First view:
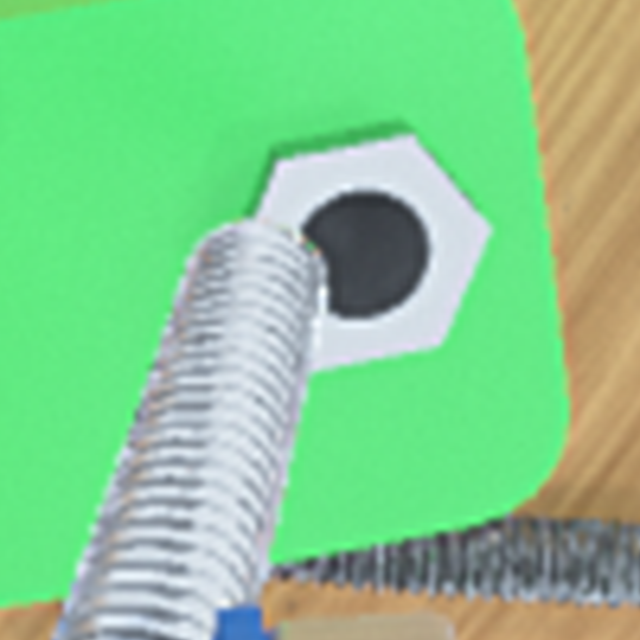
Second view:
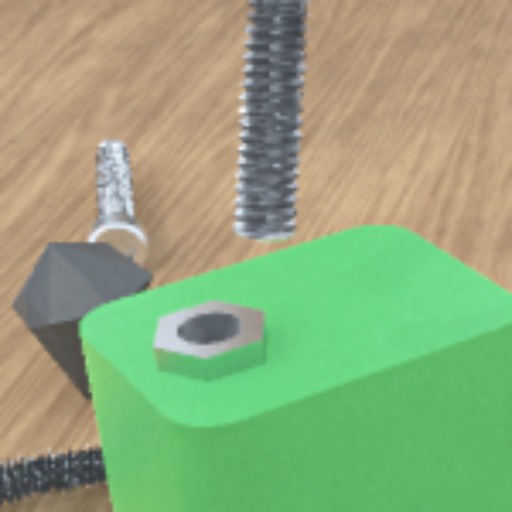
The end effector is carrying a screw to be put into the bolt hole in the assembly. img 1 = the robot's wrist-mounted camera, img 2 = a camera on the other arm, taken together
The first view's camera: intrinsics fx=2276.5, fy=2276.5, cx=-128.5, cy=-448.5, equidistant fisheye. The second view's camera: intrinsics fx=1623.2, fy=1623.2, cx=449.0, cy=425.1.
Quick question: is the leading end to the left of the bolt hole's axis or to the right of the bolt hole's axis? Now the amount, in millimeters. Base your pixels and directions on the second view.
10.3 mm right
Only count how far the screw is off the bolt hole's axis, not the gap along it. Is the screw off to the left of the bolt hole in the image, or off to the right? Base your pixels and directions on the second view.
It's off to the right.
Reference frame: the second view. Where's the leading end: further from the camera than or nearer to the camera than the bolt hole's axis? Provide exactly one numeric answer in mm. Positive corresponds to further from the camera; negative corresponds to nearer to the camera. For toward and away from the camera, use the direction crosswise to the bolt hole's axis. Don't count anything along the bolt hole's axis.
-2.2
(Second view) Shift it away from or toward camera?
Away
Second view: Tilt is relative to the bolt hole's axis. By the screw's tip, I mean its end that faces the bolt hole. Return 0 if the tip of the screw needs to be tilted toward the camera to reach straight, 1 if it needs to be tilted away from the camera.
1
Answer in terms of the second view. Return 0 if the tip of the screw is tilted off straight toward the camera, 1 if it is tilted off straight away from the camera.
0
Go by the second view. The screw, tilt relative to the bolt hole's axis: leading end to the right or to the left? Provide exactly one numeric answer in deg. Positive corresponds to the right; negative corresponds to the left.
-10.1
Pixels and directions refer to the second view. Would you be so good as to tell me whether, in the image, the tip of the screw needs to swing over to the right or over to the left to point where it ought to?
It needs to swing 10.1° over to the right.
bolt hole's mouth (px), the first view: (361, 255)
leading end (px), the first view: (256, 279)
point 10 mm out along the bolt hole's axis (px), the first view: (380, 303)
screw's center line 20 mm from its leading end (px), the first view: (211, 439)
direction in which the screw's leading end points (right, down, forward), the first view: [0.28, -0.19, 0.94]
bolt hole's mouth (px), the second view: (210, 328)
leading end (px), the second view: (264, 233)
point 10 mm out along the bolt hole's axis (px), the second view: (202, 272)
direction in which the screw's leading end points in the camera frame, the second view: [-0.10, 0.94, 0.33]
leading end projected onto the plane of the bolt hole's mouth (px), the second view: (274, 327)
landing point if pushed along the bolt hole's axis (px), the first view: (236, 201)
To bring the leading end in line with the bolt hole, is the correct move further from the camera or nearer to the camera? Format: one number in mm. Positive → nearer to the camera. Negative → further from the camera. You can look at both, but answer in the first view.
-7.4
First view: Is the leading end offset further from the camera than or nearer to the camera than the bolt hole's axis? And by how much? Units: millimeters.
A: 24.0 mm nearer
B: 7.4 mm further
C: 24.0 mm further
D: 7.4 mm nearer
D
